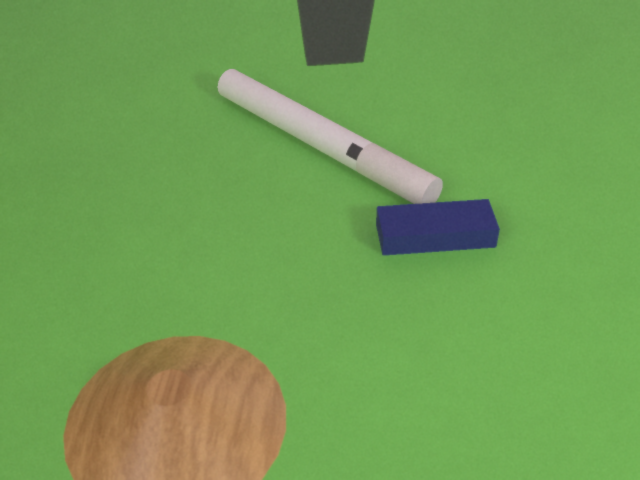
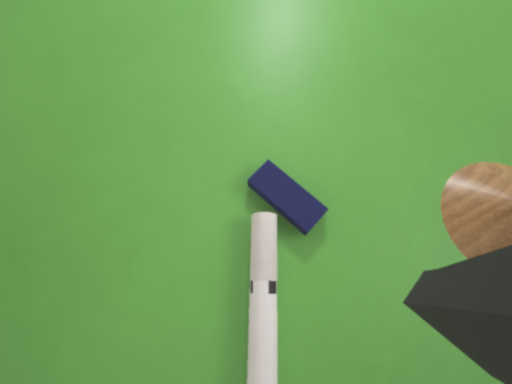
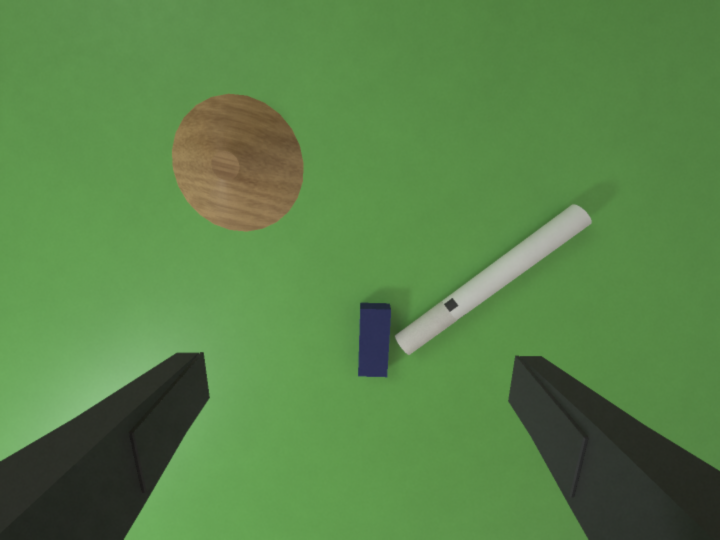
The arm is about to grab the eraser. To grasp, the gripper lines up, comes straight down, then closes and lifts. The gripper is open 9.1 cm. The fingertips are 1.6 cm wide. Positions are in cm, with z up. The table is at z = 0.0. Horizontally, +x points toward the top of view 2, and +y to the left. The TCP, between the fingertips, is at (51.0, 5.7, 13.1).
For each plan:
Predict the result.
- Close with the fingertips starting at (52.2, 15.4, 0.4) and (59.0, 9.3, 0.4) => It's held firmly, and lifts cleanly.
